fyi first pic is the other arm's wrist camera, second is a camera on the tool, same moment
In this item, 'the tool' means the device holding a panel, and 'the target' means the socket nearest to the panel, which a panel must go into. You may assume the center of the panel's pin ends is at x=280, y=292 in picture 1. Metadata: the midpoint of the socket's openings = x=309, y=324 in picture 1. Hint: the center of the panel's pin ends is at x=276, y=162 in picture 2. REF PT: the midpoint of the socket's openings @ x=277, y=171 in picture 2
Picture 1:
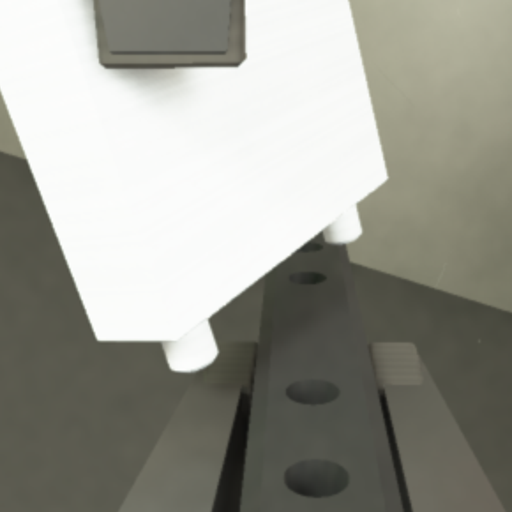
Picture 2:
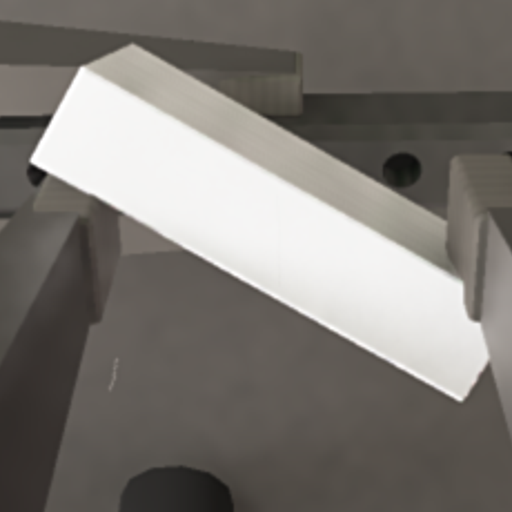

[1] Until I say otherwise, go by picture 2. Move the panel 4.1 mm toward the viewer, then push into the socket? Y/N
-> No. That move goes the wrong way. Swing the panel's rear end 15 degrees away from the viewer, pivoting on its leading end. Roll it 31 degrees anticlockwise, as seen from its rear end. Move the panel 4.1 mm away from the viewer. Then guide it straight in.
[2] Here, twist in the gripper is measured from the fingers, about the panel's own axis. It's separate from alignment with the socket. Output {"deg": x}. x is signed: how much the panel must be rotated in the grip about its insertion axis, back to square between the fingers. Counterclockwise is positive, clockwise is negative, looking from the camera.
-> {"deg": 31}
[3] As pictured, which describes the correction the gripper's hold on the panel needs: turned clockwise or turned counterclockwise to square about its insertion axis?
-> It needs to be turned counterclockwise.
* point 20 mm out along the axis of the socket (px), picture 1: x=310, y=187
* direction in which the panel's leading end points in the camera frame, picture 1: [0.26, 0.90, 0.34]
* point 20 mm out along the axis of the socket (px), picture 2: x=277, y=232
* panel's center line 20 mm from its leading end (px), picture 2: x=276, y=190
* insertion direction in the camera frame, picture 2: [0.02, -0.38, 0.92]
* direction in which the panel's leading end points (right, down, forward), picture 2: [0.02, -0.14, 0.99]
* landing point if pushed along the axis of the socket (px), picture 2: x=276, y=148
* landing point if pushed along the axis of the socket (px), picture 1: x=280, y=325
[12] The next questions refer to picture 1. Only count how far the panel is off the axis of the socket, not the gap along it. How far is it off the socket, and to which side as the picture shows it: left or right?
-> 4.1 mm to the left
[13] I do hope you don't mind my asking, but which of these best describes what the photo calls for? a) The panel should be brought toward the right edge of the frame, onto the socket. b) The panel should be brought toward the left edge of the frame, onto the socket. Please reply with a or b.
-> a
